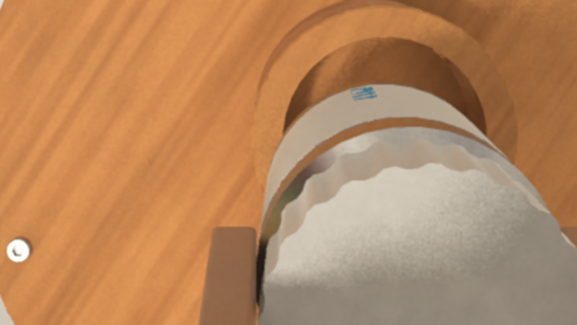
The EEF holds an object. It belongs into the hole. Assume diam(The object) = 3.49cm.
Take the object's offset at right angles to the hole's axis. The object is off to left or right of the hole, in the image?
Left

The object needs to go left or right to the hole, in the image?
Right

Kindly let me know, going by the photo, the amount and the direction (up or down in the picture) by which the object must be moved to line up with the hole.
Up, 4 mm

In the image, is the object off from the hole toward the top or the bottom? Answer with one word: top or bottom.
bottom

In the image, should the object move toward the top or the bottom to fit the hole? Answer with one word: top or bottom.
top
